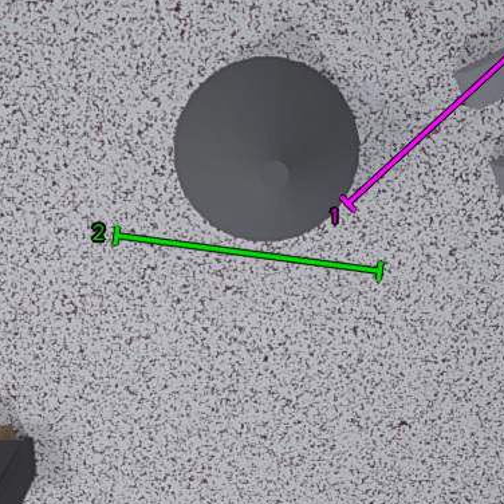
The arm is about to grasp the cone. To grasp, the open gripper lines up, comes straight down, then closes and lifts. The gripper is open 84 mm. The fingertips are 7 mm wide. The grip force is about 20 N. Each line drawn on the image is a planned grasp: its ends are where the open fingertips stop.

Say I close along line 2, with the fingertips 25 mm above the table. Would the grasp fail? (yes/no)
yes
